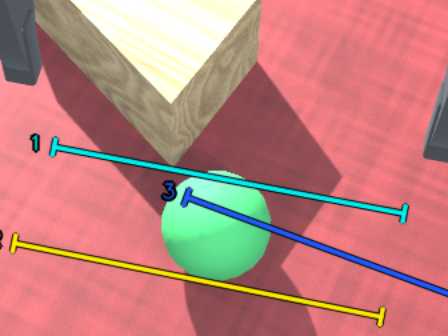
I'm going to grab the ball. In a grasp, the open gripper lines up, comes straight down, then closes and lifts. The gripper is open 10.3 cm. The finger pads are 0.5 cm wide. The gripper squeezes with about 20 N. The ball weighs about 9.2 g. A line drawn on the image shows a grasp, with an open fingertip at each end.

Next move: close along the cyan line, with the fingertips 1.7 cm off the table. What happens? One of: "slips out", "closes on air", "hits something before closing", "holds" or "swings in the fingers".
slips out
